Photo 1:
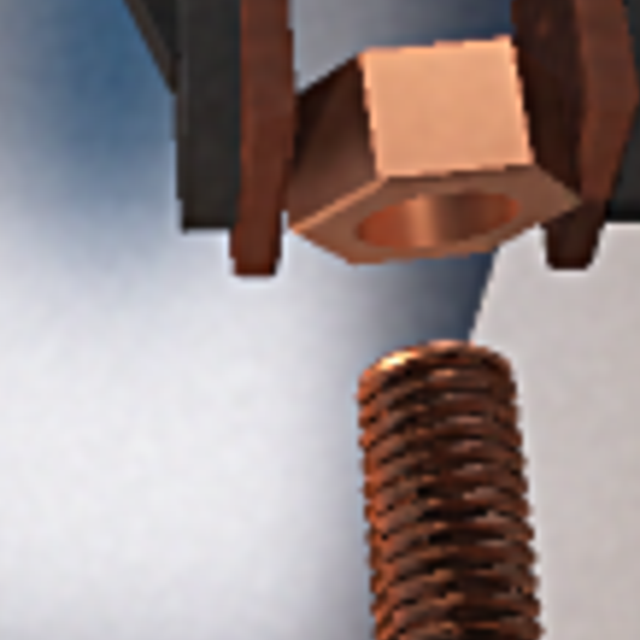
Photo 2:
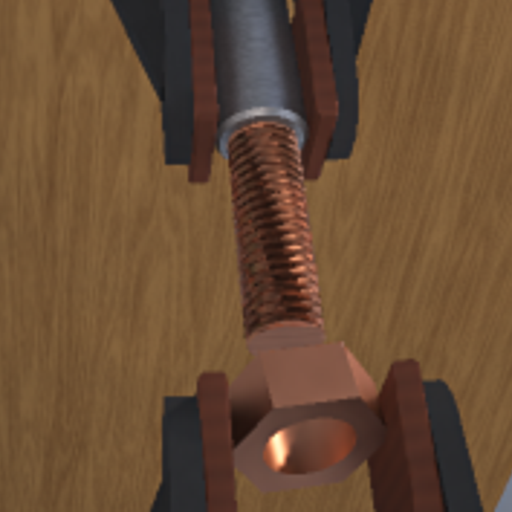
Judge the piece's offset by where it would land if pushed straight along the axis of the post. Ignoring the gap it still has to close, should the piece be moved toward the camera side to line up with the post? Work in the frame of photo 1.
No
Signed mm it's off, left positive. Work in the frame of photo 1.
-0.9 mm
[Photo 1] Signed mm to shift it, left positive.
0.9 mm
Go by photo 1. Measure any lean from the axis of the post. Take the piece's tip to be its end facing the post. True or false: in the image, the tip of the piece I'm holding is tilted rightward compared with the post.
True
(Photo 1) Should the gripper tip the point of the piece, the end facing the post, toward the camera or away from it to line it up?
Toward the camera
